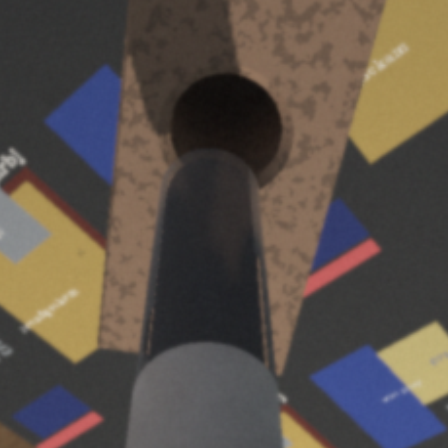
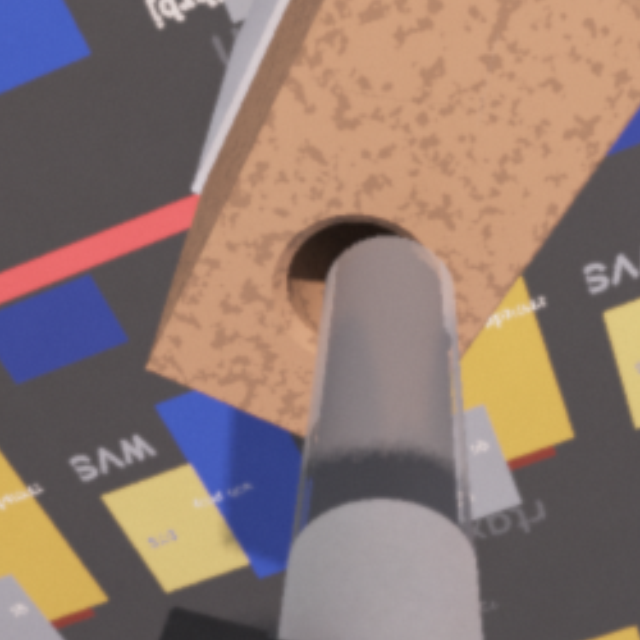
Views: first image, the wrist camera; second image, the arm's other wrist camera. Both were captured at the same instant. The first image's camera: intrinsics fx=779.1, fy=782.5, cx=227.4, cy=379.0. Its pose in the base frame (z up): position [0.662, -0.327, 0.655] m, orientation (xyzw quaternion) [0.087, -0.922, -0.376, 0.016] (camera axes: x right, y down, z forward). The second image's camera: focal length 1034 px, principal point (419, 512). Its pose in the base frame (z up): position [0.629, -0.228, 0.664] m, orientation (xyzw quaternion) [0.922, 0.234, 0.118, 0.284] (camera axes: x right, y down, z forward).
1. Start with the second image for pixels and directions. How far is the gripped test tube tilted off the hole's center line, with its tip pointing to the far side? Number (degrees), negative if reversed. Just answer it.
2
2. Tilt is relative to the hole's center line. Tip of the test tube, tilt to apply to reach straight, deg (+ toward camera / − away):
2°
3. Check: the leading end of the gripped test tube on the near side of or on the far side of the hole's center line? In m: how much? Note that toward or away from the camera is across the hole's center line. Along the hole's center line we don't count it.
0.005 m to the near side
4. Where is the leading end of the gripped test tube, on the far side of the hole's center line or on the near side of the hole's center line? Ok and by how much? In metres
0.005 m to the near side
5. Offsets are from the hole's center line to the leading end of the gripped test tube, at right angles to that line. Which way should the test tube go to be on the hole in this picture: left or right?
left
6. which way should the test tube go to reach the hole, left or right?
left
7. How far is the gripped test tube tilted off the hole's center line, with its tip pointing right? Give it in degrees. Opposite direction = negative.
1
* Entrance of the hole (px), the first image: (225, 135)
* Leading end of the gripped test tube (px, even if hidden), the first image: (209, 193)
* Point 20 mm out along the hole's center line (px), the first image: (222, 192)
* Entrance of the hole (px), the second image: (356, 293)
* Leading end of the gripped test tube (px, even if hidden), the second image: (389, 293)
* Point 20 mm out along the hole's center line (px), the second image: (353, 386)
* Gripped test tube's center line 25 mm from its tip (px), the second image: (386, 418)
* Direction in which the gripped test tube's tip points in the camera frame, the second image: [-0.01, -0.63, 0.77]
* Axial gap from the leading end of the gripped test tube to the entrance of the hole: 0.008 m
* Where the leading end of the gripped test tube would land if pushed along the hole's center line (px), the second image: (389, 259)
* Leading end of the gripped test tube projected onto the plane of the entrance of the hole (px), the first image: (211, 170)
